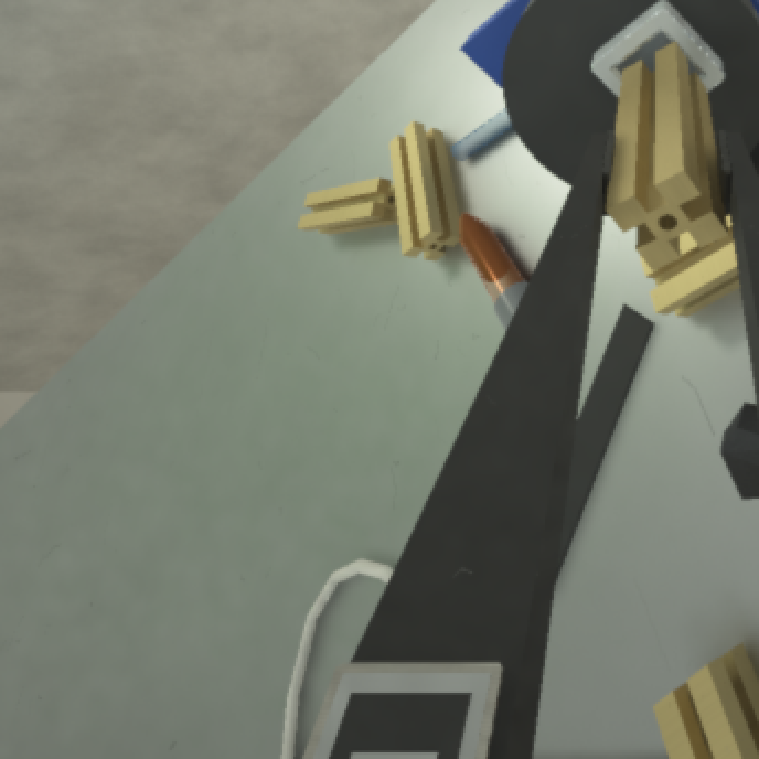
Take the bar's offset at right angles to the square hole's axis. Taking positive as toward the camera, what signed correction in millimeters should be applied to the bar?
+1.5 mm
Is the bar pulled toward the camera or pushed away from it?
pushed
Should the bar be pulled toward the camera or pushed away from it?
pulled
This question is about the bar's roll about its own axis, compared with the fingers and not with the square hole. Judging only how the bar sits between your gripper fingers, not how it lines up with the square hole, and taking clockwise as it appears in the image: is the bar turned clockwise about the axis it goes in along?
No
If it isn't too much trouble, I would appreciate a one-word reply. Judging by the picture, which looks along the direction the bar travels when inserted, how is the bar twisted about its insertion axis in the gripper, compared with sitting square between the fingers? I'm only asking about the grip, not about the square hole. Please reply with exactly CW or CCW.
CCW
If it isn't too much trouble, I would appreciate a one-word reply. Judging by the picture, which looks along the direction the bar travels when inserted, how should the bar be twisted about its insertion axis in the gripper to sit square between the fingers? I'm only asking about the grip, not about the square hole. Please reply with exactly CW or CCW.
CW
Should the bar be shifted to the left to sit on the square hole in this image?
Yes
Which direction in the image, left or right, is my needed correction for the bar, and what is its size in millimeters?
Left, 2.1 mm
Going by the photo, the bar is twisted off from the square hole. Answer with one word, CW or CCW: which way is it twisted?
CW
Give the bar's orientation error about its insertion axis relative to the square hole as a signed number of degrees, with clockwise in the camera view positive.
9°
